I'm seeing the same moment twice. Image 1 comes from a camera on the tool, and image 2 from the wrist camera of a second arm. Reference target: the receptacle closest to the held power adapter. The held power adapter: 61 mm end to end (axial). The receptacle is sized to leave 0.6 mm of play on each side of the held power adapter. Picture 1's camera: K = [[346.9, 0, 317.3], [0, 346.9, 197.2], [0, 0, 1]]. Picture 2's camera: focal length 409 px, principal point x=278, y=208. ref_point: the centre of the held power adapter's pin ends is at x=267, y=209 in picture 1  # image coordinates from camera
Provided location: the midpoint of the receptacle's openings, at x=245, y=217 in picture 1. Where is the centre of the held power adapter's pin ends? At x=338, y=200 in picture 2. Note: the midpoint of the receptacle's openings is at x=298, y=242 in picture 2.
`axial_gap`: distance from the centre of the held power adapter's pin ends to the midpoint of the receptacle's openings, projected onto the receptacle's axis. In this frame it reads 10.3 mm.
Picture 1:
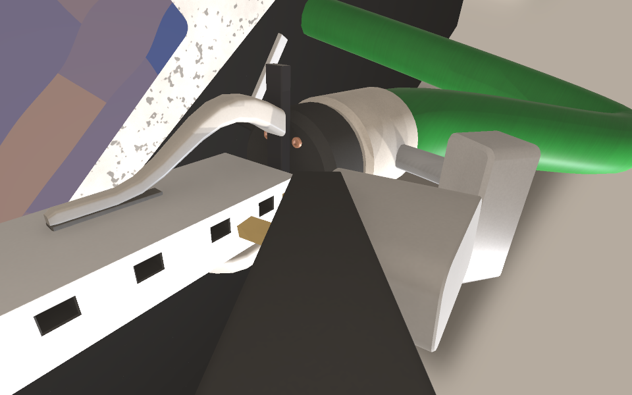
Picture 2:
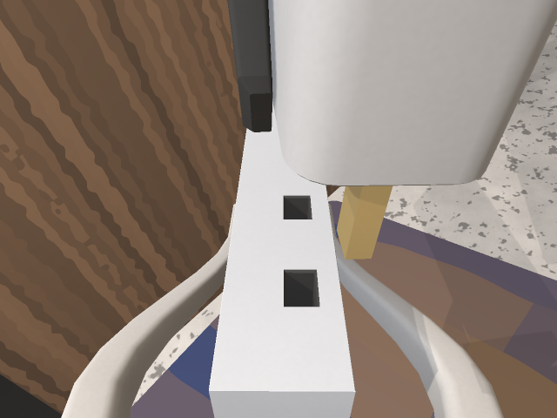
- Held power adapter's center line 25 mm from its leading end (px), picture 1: x=332, y=229
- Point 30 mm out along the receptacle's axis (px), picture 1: x=315, y=247
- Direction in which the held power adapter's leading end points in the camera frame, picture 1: [-0.84, -0.22, 0.49]
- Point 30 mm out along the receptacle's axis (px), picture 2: x=304, y=92
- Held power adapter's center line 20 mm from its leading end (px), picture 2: x=359, y=93
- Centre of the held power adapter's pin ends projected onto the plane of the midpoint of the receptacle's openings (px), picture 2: x=333, y=243
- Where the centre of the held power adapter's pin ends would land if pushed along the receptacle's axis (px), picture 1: x=244, y=200

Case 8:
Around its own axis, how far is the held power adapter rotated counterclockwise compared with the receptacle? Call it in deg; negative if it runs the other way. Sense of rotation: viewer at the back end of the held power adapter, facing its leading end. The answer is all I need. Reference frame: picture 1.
6

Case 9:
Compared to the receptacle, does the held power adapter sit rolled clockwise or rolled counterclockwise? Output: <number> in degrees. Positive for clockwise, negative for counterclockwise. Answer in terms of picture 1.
-6

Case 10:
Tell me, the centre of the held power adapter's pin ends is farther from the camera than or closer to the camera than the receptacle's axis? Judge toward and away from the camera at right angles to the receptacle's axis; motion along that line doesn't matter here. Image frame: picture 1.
Closer

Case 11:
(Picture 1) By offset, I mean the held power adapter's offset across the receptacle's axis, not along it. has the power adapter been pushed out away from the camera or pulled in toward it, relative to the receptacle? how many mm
pulled in toward the camera, 4 mm

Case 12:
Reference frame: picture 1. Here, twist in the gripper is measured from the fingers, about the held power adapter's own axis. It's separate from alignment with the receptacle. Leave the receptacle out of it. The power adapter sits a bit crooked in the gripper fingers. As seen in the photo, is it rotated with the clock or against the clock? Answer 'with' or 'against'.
against

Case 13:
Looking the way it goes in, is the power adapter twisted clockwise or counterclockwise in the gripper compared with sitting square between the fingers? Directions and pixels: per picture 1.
It's twisted counterclockwise in the gripper.
